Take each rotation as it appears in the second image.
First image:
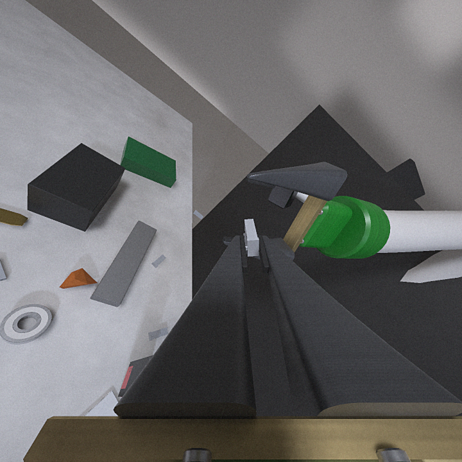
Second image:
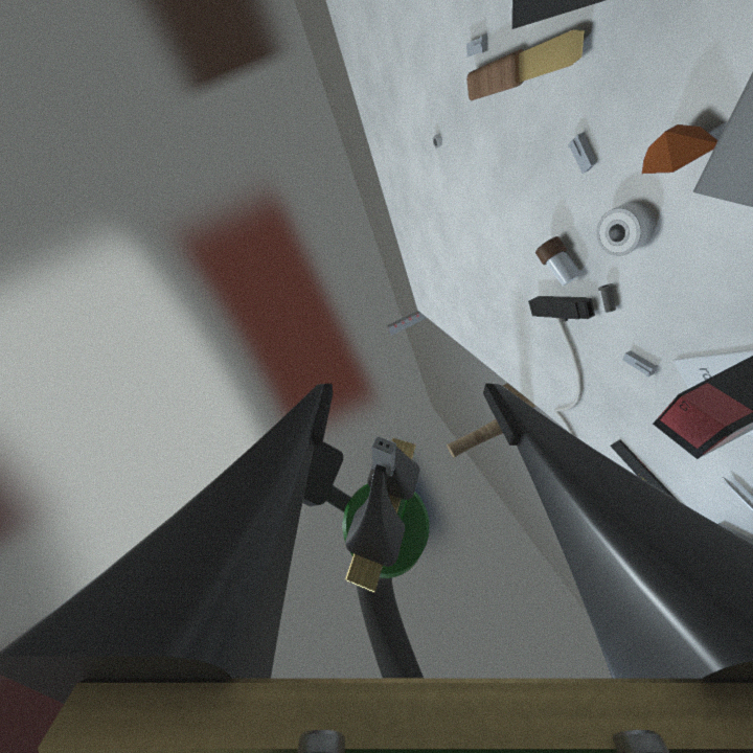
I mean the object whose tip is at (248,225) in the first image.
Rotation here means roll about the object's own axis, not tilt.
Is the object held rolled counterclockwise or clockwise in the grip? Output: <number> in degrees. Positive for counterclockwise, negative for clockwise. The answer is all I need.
-4
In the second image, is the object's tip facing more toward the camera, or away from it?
toward
